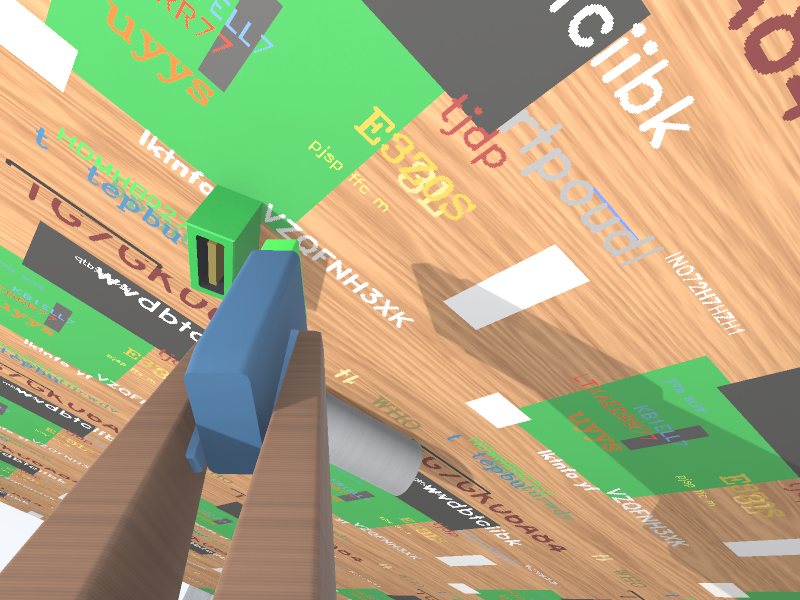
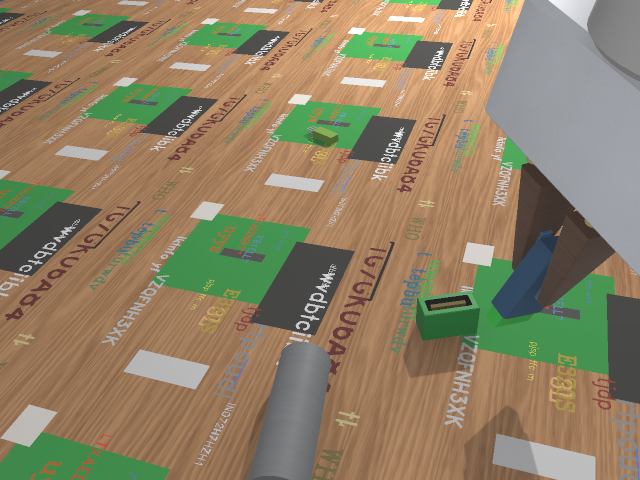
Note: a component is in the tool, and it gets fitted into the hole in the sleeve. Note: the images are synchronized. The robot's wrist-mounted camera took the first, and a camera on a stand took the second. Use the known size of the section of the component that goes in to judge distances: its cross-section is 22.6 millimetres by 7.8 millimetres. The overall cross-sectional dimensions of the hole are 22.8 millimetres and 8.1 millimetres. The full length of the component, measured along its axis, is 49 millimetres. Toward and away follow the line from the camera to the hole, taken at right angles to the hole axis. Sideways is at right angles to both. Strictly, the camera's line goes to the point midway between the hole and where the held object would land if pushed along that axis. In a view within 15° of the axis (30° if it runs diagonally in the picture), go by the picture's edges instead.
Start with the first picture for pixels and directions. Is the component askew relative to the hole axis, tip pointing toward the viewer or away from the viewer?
away
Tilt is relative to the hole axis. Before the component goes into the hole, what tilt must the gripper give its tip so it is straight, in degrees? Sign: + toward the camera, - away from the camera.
+21°
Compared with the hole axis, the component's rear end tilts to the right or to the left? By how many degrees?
right, 2 deg
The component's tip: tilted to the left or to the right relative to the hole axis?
left
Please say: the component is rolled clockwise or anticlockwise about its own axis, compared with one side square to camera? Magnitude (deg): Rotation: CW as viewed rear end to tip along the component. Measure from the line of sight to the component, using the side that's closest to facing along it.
anticlockwise, 25 deg
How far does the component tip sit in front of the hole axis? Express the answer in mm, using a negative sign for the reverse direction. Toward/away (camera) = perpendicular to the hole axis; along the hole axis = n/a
+26
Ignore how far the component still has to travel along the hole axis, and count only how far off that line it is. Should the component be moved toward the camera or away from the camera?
away from the camera
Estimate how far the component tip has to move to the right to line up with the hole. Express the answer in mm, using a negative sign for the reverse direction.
-18
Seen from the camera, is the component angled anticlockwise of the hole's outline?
Yes
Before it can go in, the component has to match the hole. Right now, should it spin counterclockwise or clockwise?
clockwise
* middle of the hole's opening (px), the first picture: (210, 266)
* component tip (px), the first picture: (287, 281)
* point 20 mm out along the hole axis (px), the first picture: (173, 319)
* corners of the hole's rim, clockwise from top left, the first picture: (195, 234), (224, 245), (224, 295), (198, 286)
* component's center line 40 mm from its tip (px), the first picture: (242, 390)
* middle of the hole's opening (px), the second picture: (448, 302)
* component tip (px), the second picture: (507, 317)
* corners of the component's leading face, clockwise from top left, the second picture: (485, 314), (519, 307), (529, 320), (494, 328)
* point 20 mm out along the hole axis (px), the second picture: (451, 272)
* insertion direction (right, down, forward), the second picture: [0.05, 0.79, 0.61]
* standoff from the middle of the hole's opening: 10 mm
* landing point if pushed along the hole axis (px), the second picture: (504, 333)
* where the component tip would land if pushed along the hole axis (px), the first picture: (302, 253)
